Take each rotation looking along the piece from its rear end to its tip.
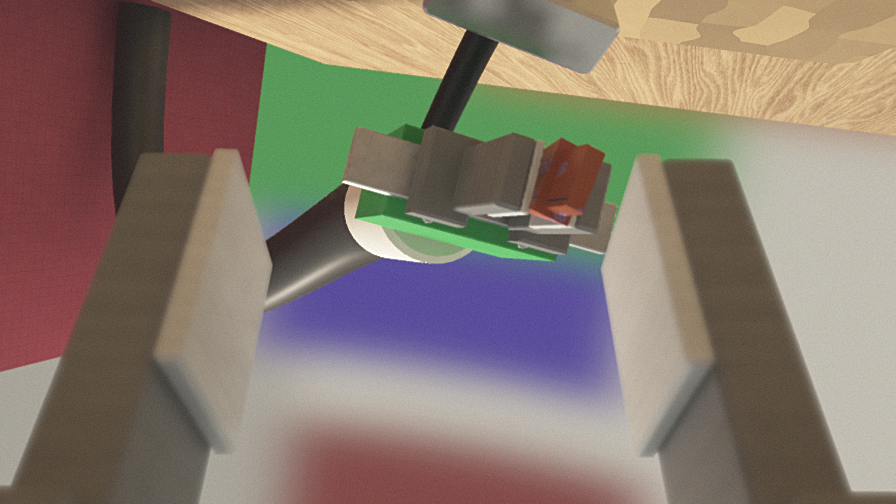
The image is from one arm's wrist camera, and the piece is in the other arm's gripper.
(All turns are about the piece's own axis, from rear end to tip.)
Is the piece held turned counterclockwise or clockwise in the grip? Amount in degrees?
Counterclockwise, 9°
